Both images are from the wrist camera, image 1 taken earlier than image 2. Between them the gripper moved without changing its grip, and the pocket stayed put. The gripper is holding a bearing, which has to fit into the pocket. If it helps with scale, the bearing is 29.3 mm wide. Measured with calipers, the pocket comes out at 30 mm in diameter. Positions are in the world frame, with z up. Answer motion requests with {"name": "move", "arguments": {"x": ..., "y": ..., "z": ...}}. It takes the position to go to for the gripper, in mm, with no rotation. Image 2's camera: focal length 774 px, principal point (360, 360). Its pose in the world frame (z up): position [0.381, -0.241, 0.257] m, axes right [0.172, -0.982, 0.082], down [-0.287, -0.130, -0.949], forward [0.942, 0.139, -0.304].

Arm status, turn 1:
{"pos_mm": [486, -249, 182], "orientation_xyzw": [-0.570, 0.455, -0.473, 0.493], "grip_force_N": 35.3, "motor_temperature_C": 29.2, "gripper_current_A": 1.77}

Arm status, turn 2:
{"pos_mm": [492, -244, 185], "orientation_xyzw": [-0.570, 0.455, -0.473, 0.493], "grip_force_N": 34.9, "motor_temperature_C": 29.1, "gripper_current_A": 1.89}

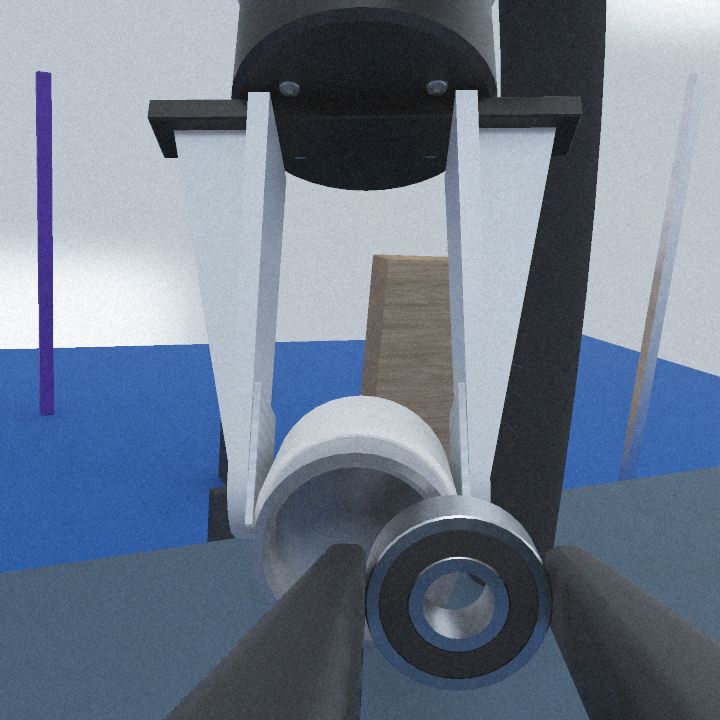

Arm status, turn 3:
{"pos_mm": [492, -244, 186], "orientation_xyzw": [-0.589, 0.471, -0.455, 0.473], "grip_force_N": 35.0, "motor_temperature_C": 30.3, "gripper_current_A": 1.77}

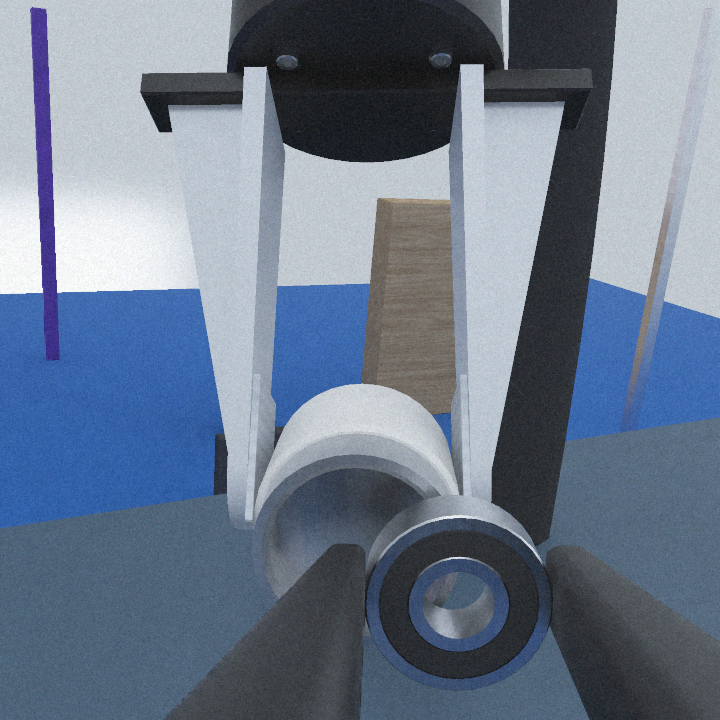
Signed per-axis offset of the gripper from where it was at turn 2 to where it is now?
[0, 0, 1]
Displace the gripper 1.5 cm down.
{"name": "move", "arguments": {"x": 492, "y": -244, "z": 171}}
